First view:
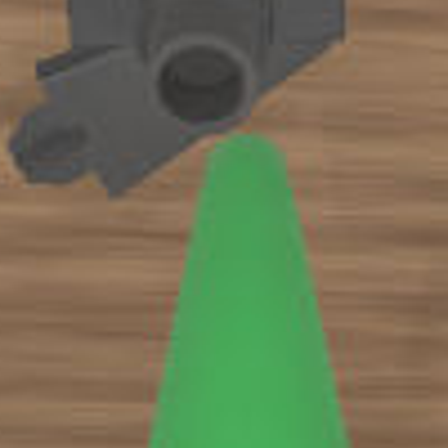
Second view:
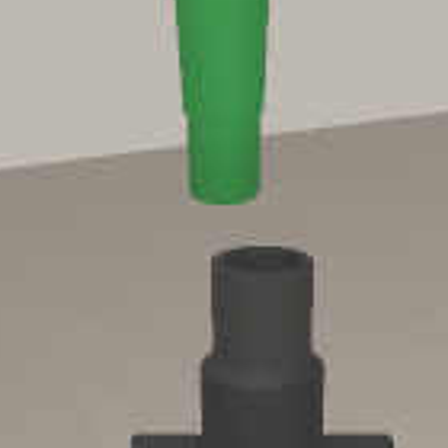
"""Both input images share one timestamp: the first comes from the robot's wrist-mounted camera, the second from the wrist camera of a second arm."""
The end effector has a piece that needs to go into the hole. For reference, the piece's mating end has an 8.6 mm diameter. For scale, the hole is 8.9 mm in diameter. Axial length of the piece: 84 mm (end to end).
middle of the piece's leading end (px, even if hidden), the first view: (246, 171)
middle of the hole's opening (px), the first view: (201, 86)
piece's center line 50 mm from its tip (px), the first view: (247, 389)
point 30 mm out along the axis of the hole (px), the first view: (194, 223)
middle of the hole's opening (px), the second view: (262, 260)
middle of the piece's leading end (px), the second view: (224, 191)
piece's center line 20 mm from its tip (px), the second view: (222, 28)
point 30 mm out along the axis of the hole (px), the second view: (262, 0)
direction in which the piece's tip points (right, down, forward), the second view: [0.00, 0.87, 0.49]
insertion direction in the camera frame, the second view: [0.00, 0.93, 0.36]
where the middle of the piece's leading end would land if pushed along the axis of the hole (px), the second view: (225, 243)
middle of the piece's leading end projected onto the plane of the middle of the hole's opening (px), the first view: (245, 144)
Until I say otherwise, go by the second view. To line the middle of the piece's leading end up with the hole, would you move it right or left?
right
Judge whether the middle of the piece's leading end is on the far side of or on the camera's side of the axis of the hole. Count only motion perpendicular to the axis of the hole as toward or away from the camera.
far side
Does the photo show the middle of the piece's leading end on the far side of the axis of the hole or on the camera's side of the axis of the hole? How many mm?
far side, 7.0 mm
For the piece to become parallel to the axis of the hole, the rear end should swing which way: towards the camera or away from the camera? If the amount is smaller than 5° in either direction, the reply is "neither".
away
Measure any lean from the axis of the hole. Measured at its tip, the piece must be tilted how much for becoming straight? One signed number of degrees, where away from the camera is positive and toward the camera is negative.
-8°
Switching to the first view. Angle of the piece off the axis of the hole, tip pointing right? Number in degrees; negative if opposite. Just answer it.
0
